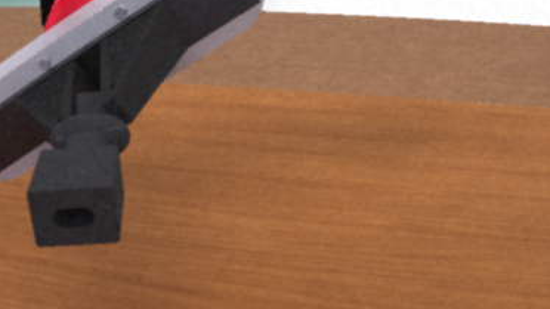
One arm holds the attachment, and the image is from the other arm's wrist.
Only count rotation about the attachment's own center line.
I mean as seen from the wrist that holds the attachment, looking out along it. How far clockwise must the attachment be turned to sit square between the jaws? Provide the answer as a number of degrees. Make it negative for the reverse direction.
29
